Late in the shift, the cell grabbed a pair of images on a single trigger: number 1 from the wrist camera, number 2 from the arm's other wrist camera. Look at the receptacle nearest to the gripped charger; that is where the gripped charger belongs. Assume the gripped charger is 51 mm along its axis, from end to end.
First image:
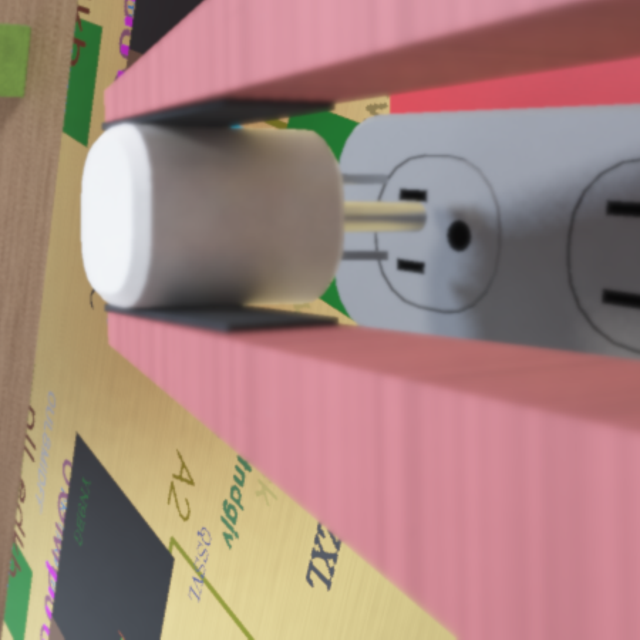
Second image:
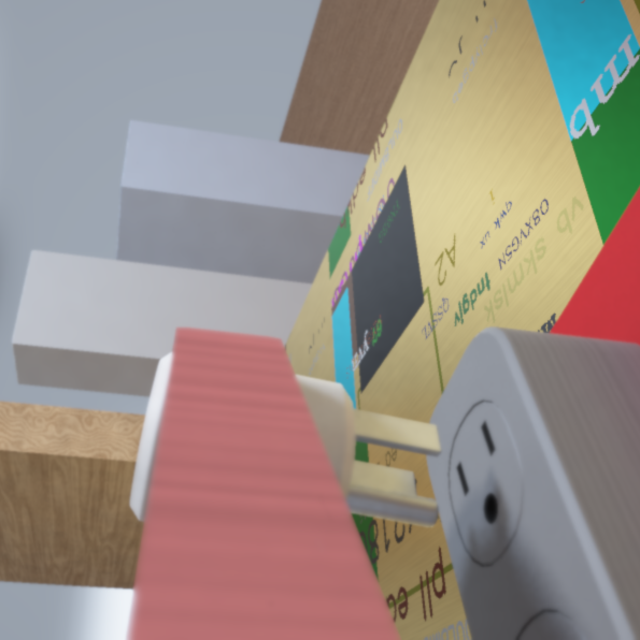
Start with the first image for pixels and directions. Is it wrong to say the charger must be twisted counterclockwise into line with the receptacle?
Yes

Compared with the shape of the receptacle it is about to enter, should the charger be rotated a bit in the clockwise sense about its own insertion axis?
Yes

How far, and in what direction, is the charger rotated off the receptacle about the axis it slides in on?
4 degrees counterclockwise

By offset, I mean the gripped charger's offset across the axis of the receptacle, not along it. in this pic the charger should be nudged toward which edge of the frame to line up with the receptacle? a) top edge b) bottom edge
b

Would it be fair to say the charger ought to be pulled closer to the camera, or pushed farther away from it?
pushed

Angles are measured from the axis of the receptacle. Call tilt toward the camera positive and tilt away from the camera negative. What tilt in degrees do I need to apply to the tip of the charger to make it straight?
-7°
